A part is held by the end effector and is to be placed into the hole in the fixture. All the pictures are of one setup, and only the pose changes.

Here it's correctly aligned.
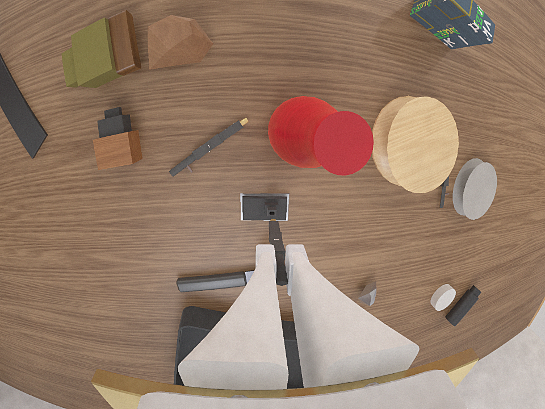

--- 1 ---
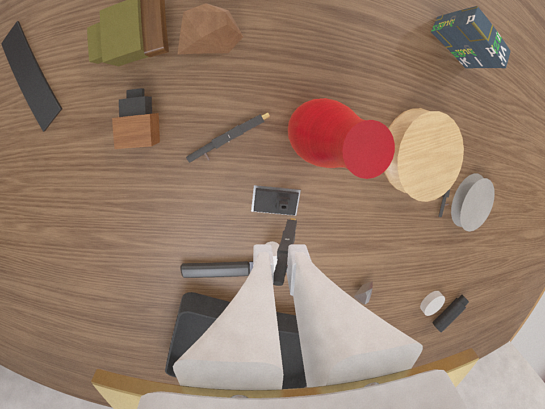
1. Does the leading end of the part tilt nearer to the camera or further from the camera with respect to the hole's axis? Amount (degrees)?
Further, 4°
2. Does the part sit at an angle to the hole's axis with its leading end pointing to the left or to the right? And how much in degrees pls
Right, 12°
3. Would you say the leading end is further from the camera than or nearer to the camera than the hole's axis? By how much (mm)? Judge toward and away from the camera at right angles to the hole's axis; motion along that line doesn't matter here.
Further, 1.5 mm
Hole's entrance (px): (283,207)
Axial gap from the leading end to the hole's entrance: 23.9 mm
